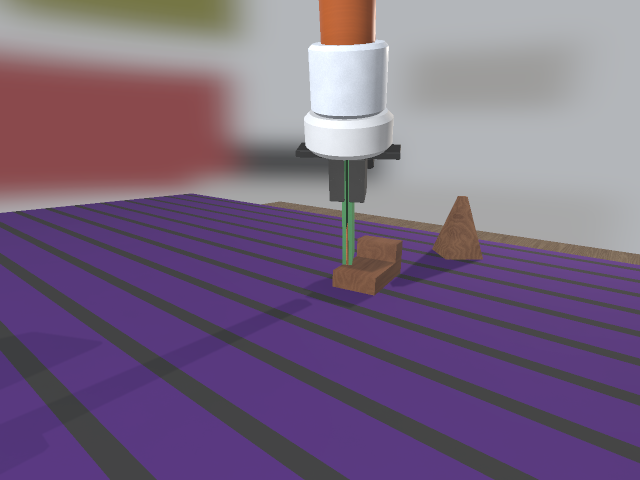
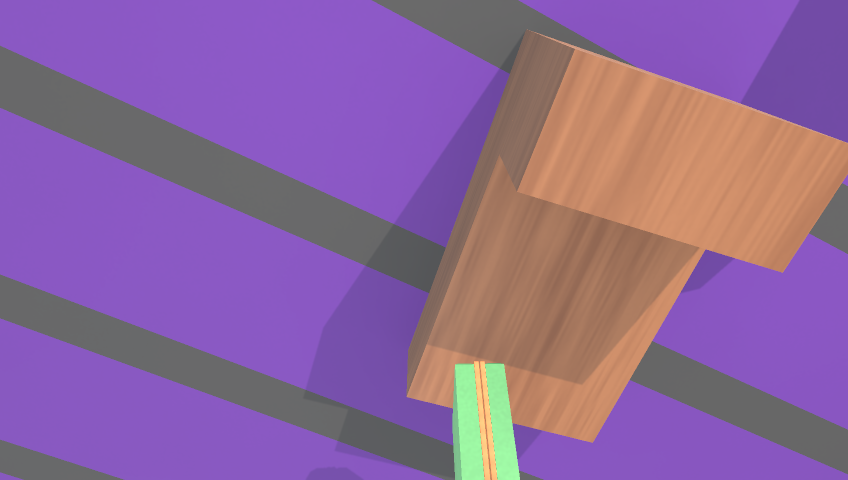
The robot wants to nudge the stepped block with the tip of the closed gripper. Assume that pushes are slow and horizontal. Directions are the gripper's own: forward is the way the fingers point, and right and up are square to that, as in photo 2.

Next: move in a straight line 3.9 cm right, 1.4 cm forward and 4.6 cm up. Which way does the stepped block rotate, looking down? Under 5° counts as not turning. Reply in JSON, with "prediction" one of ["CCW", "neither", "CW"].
{"prediction": "neither"}

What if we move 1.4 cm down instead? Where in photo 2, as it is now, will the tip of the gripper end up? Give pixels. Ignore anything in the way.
[472, 427]

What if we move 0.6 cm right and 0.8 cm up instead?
[510, 369]

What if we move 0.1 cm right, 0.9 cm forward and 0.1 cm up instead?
[479, 355]
